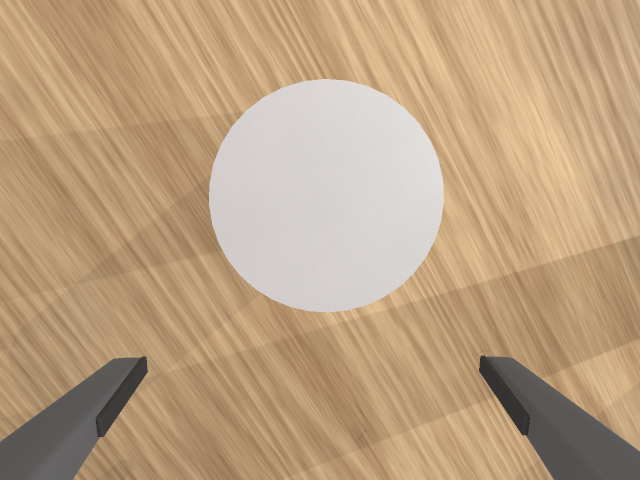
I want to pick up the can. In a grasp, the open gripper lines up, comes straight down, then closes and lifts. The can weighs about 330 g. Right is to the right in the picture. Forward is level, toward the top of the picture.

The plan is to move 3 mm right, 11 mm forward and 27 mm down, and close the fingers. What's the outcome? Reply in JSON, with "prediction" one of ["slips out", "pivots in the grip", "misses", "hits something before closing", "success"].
{"prediction": "slips out"}

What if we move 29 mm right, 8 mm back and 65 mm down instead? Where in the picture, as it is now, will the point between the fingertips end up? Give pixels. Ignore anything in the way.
(385, 301)

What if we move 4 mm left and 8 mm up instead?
(296, 379)

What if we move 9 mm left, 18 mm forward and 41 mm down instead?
(286, 255)

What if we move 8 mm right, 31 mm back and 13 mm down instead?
(340, 432)

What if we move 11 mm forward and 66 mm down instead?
(314, 256)

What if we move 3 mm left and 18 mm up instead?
(299, 403)

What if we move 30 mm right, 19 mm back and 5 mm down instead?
(418, 414)

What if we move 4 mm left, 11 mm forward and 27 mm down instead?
(299, 289)
